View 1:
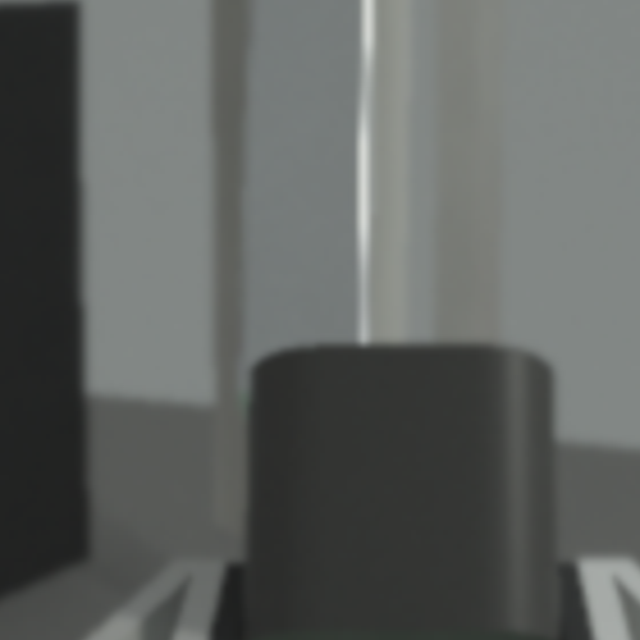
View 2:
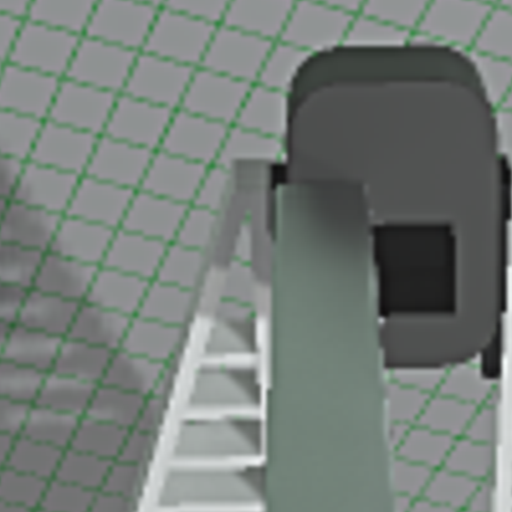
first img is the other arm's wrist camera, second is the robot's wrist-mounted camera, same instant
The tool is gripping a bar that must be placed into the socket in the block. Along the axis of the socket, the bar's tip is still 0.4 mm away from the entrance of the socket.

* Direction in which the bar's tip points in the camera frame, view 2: [-0.01, -0.41, 0.91]
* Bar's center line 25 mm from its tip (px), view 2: (324, 302)
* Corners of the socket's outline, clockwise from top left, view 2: (357, 224), (454, 222), (455, 314), (360, 316)
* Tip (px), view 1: (305, 408)
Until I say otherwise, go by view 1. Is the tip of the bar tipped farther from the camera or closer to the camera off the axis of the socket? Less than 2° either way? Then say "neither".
Farther
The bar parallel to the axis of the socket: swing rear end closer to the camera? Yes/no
No
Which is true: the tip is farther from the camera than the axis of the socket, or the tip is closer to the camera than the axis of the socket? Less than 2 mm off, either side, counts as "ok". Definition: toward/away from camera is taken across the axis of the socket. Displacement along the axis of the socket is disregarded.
Farther
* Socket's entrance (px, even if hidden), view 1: (419, 392)
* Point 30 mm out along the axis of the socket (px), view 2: (417, 351)
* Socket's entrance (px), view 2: (406, 269)
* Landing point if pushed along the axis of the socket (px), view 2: (322, 227)
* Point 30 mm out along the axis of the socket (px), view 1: (418, 45)
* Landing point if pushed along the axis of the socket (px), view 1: (305, 413)
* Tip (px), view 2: (322, 228)
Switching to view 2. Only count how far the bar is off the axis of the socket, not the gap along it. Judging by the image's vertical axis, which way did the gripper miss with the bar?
Up
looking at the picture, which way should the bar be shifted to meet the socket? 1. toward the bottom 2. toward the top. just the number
1
